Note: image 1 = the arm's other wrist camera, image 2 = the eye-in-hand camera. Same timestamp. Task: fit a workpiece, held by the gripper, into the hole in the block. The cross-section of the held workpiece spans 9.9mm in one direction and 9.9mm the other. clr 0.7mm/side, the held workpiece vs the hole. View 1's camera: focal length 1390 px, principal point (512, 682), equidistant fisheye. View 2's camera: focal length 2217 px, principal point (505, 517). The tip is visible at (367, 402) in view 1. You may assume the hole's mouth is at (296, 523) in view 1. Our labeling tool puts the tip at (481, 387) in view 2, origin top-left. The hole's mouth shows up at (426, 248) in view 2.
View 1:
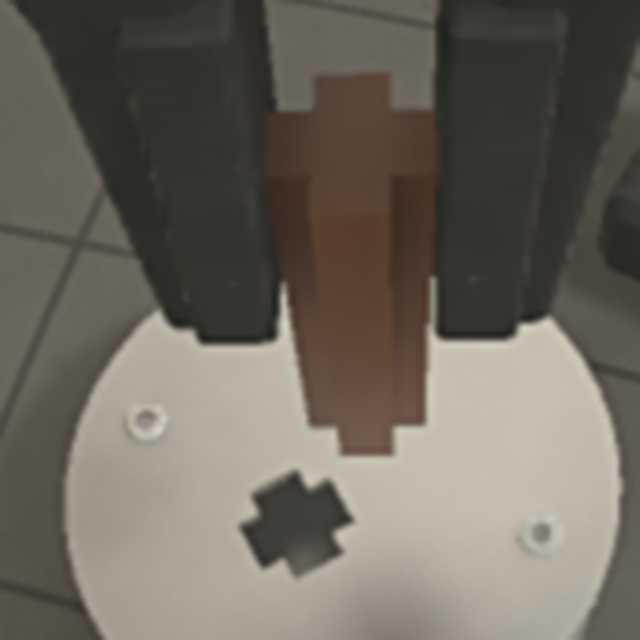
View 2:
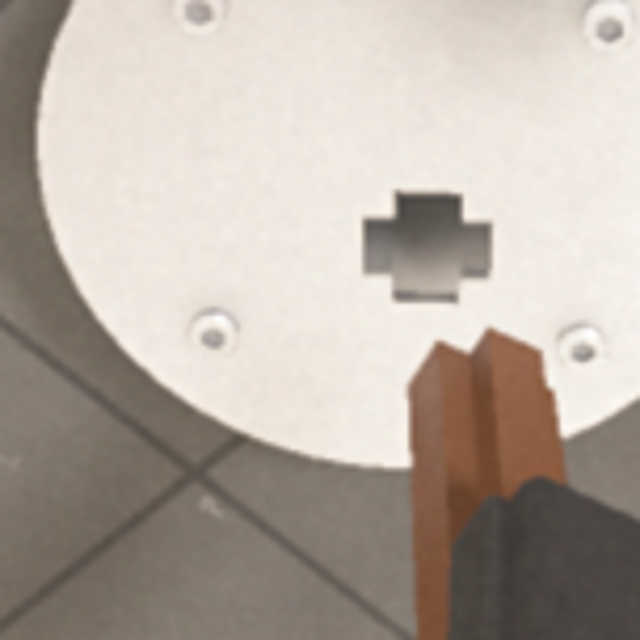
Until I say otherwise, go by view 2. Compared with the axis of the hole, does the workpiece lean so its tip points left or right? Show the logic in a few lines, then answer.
Tip at (481, 387)
10 mm back along its center line: (488, 472)
If it were straight, that would be at (480, 472)
The difference has a component of 8.4 px right
At about 14.45 px/mm, that's 8.4 / 14.45 = 0.6 mm
Its tail end leans asin(0.6 / 10) = 3° that way, so its tip points left
Answer: left
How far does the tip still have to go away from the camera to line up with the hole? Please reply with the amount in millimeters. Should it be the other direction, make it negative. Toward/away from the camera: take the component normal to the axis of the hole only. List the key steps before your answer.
View 2: tip at (481, 387), hole at (426, 248)
View 1: tip at (367, 402), hole at (296, 523)
Let g be the gap along the axis, d the offset away from view 2's camera, and s the offset to the right in view 2
s ≈ 4.7 mm
In view 2 it looks 9.8 mm out along the axis: 0.54 g + 0.84 d - 0.02 s = 9.8
In view 1 it looks 8.8 mm across the axis (right is positive): -0.98 d + 0.19 s = 8.8
Solving: g = 30.9 mm, d = -8.1 mm
Answer: 8.1
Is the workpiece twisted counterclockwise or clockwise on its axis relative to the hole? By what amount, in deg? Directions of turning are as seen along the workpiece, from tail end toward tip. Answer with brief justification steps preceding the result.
Across its tip, its midline runs from (421, 361) to (539, 412)
Matched to the hole, that would run from (413, 387) to (549, 387)
So it's rolled about 27° clockwise
Answer: 27 degrees clockwise
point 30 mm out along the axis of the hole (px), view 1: (260, 406)
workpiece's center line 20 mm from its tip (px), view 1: (360, 300)
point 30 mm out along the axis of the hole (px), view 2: (415, 463)
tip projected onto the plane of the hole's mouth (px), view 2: (484, 168)
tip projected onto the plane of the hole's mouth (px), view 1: (382, 524)
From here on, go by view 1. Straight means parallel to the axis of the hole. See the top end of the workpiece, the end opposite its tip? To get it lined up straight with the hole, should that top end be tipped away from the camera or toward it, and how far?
Away from the camera, 3 degrees.
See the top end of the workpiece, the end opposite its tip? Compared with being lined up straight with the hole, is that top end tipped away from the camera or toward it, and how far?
Toward the camera, 3 degrees.
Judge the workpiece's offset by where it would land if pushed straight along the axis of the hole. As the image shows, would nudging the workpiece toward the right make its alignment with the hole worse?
Yes
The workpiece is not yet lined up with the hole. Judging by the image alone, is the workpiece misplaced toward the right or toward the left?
Toward the right
